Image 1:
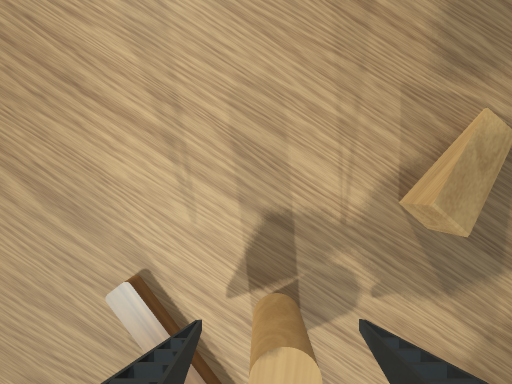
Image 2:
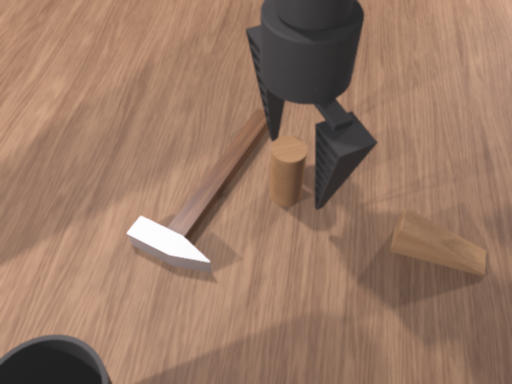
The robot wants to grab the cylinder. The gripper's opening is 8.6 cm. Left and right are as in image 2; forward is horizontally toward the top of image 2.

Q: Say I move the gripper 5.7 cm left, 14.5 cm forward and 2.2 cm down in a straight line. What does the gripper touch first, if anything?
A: The cylinder
